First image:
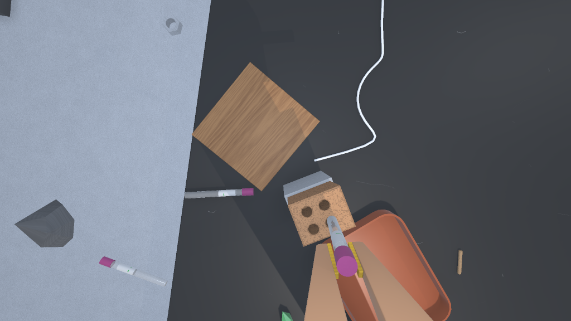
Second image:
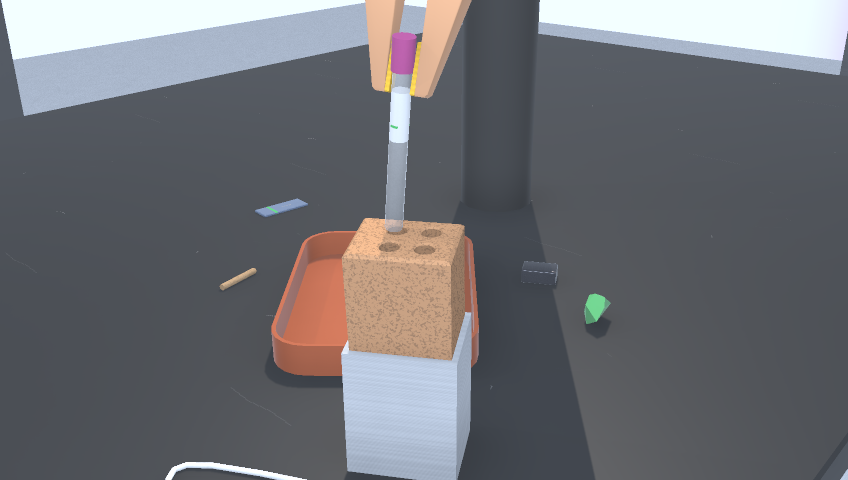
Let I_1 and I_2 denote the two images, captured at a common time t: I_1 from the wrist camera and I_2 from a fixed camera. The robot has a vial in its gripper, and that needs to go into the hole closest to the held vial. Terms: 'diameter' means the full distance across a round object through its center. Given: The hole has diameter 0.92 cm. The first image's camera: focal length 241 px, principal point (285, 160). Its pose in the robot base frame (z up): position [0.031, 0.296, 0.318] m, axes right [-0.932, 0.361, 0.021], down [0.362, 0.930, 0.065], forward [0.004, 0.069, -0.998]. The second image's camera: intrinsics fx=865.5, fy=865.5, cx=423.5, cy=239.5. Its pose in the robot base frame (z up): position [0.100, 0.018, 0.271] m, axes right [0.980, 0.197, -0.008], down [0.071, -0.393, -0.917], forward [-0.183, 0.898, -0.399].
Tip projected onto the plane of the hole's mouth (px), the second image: (393, 231)
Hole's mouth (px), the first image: (331, 222)
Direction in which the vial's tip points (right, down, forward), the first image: [0.11, 0.00, 0.99]
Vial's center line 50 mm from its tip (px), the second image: (399, 126)
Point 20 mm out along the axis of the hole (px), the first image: (335, 229)
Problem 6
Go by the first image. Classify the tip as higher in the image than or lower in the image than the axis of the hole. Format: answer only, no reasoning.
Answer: Higher
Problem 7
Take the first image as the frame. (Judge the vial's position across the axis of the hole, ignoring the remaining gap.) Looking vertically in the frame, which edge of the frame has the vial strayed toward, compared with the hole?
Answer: The top edge
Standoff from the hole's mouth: 2 mm
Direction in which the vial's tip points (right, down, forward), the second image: [-0.07, 0.86, 0.51]
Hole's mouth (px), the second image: (397, 229)
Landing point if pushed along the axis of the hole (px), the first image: (331, 219)
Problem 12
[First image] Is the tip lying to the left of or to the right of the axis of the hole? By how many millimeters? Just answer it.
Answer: 0 mm
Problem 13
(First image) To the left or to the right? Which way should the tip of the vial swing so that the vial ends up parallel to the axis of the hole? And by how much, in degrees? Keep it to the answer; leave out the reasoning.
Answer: Left, 6°
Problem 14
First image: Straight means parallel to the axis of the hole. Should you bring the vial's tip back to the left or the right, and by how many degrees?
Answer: The left, 6°
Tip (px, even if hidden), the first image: (331, 220)
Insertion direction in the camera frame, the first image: [0.01, 0.01, 1.00]
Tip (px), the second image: (393, 228)
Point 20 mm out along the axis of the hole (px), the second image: (395, 189)
